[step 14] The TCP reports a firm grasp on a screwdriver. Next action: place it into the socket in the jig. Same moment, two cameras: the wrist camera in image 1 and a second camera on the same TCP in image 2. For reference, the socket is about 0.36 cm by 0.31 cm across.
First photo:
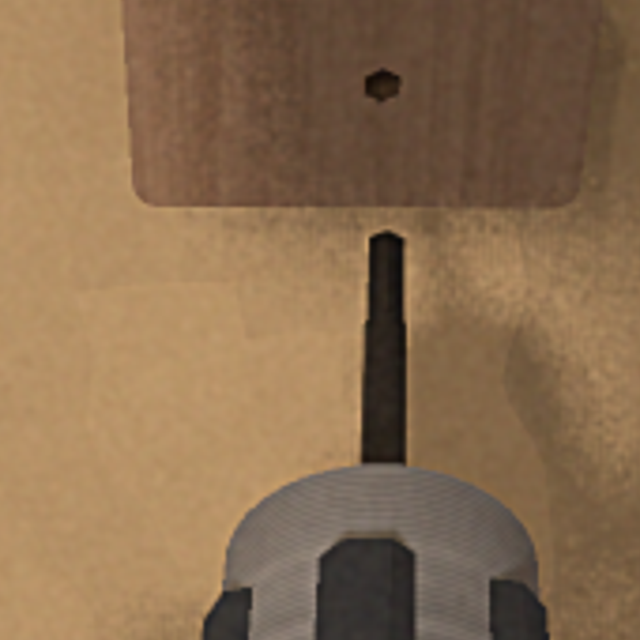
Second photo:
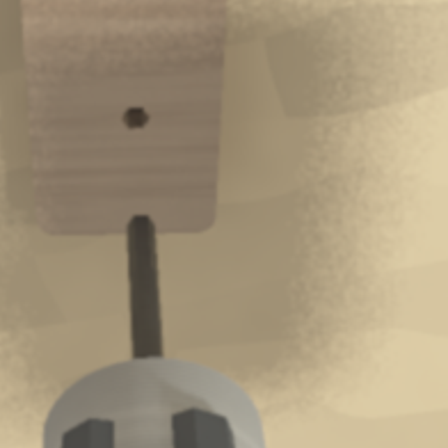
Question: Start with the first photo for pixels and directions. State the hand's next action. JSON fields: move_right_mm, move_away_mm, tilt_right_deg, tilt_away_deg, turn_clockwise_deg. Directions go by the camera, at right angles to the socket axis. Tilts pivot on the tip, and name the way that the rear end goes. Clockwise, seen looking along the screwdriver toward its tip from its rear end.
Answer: {"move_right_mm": 0.8, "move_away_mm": 0.1, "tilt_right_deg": 3, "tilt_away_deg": 1, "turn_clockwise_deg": -1}
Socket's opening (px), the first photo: (382, 86)
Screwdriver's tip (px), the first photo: (386, 244)
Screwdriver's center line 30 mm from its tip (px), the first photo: (382, 526)
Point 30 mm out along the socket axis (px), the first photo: (401, 308)
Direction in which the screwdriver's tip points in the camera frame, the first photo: [0.08, -0.68, 0.73]
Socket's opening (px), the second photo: (135, 118)
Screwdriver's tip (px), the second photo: (140, 224)
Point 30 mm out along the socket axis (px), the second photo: (142, 273)
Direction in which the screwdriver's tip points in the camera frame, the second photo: [0.00, -0.62, 0.78]
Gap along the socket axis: 22.4 mm
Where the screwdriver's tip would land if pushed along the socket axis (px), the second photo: (135, 113)
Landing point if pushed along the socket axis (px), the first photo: (373, 86)
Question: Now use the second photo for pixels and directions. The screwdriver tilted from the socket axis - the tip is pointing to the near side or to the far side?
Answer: Far side
